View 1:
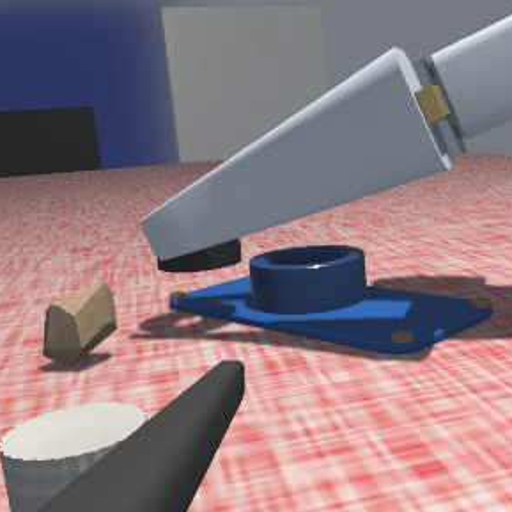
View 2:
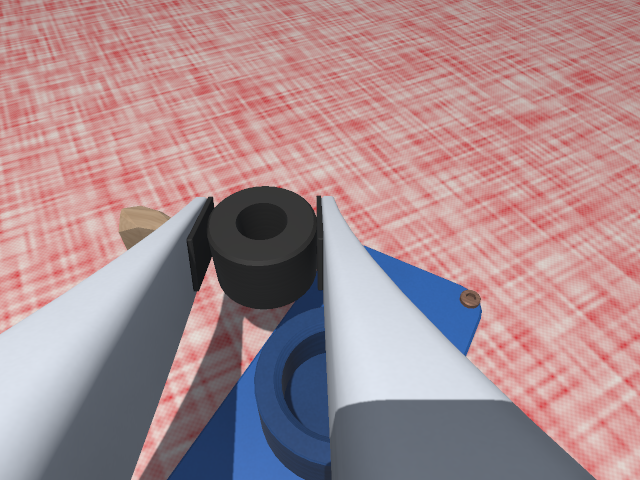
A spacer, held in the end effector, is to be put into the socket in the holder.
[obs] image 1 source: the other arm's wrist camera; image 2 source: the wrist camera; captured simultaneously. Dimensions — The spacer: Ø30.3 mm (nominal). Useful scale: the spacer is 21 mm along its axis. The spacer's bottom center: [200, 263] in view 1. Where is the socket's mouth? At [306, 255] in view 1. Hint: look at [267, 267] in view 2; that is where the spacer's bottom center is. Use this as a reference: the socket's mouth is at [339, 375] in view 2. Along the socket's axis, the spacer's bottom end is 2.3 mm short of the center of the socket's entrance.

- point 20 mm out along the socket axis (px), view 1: [302, 204]
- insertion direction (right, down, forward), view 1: [0.06, 0.97, 0.22]
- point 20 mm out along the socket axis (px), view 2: [343, 336]
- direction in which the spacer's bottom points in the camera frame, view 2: [-0.01, 0.67, 0.74]
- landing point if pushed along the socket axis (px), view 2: [267, 272]
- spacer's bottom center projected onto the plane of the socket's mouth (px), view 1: [201, 269]
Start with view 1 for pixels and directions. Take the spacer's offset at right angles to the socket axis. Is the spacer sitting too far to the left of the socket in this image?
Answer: Yes
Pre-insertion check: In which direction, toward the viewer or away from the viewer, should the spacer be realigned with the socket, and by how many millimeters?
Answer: Away from the viewer, 7.3 mm
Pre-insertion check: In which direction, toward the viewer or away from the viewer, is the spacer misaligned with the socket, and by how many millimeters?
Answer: Toward the viewer, 7.3 mm
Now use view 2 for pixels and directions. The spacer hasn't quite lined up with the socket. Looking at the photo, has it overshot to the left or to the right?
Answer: It has overshot to the left.
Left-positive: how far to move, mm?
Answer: -19.2 mm
